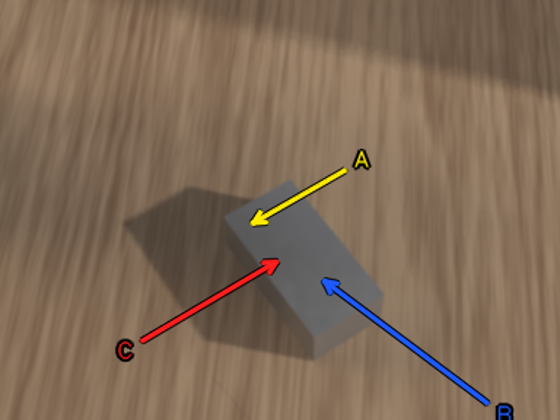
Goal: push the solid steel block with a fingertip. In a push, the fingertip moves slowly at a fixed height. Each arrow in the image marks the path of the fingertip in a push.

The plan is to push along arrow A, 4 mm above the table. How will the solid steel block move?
It slides, and turns counterclockwise by about 40° (seen from above).

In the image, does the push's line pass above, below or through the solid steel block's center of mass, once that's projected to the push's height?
Above it

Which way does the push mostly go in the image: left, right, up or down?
left

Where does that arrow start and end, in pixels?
From (344, 170) to (253, 222)
